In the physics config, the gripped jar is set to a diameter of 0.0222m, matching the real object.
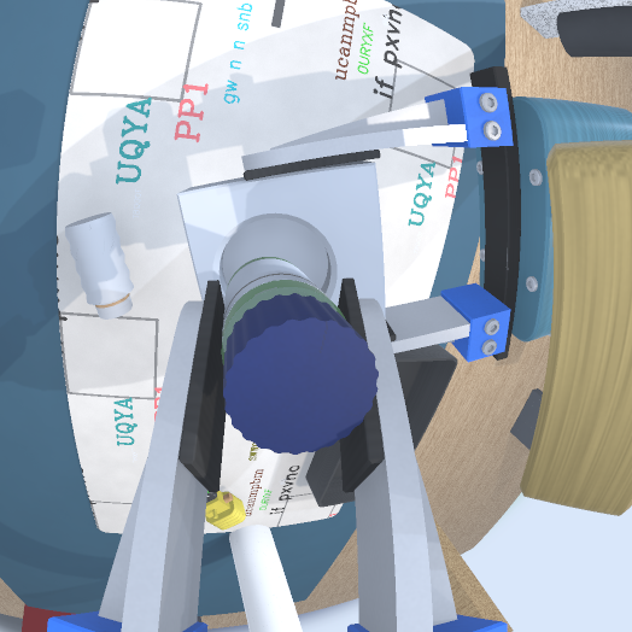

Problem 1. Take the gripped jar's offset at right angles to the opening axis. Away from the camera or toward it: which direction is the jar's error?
Away from the camera.
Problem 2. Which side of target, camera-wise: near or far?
Far.
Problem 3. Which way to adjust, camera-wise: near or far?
Near.
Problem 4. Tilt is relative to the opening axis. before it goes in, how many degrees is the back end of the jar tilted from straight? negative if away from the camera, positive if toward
+9.5°
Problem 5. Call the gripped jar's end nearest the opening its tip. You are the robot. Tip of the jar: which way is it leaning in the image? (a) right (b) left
b
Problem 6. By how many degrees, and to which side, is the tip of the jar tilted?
6.8° to the left
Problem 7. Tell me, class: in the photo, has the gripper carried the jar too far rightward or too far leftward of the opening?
It has carried it too far leftward.
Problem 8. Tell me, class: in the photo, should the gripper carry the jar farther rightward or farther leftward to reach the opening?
It should carry it farther rightward.
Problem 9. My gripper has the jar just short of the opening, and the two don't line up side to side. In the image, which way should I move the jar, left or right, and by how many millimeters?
Right, 1.7 mm
